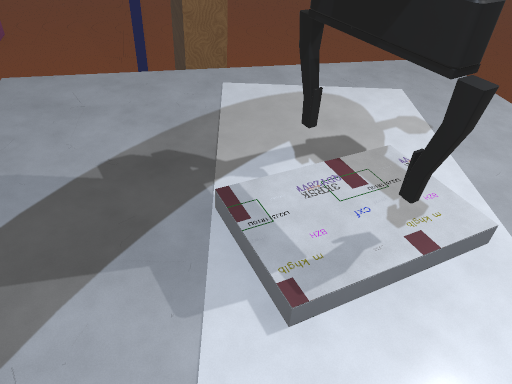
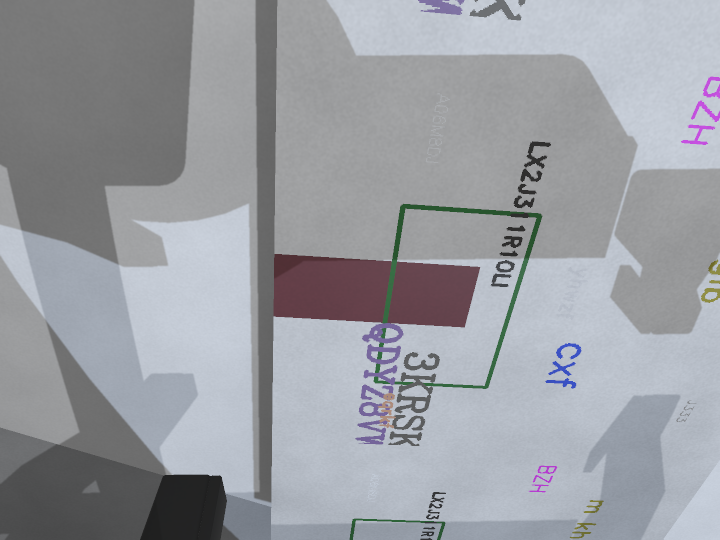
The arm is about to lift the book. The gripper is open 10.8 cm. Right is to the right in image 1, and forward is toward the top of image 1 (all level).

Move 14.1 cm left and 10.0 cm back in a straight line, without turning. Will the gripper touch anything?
No.
